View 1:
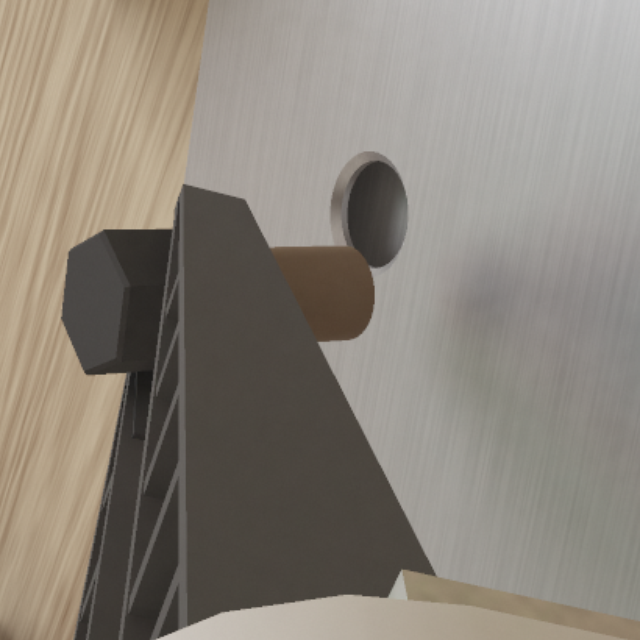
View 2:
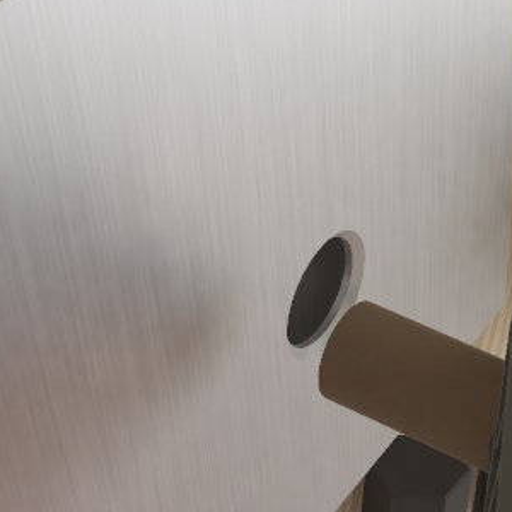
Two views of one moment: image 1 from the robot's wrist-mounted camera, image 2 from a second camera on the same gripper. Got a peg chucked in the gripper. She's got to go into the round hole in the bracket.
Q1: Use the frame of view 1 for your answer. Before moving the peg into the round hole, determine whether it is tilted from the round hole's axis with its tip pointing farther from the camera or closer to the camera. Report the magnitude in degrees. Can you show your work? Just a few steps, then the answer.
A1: If it were straight, the peg would be seen about 53° from end-on
It's seen about 53° from end-on
Its rear end leans 53 - 53 = 0°
Final answer: 0°

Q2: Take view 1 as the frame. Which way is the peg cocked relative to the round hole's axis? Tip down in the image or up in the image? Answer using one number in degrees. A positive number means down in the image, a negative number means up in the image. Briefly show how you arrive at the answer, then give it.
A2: Tip at (345, 292)
30 mm back along its center line: (144, 301)
If it were straight, that would be at (142, 297)
The difference has a component of 3.7 px down in the image
At about 8.39 px/mm, that's 3.7 / 8.39 = 0.4 mm
Its rear end leans asin(0.4 / 30) = 1° that way, so its tip points up in the image
Final answer: -1

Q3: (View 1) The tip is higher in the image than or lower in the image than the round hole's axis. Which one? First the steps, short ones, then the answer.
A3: Tip at (345, 292), round hole at (367, 214)
Gap along the axis ≈ 11.6 mm
Pushed straight in, it lands at (414, 291)
Its miss has a component of 77.0 px down in the image
Scale that way ≈ 7.27 px/mm
Offset = 77.0 / 7.27 = 10.6 mm
Final answer: lower

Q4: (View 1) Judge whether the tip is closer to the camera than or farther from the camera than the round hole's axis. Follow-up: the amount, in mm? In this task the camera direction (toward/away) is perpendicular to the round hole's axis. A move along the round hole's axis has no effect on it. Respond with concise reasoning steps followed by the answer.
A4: View 1: tip at (345, 292), round hole at (367, 214)
View 2: tip at (348, 350), round hole at (327, 295)
Let g be the gap along the axis, d the offset away from view 1's camera, and s the offset downward in view 1
s ≈ 10.6 mm
In view 1 it looks 2.8 mm out along the axis: 0.79 g + 0.61 d - 0.02 s = 2.8
In view 2 it looks 4.8 mm across the axis (down is positive): -0.91 d - 0.41 s = 4.8
Solving: g = 11.6 mm, d = -10.1 mm
Final answer: 10.1 mm closer
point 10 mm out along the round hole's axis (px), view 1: (309, 213)
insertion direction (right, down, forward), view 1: [0.86, 0.00, 0.51]
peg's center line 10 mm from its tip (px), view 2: (421, 383)
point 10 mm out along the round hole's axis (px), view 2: (394, 325)
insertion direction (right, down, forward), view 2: [-0.88, -0.38, 0.29]
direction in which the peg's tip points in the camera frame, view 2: [-0.87, -0.38, 0.31]
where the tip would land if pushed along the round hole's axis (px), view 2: (265, 313)
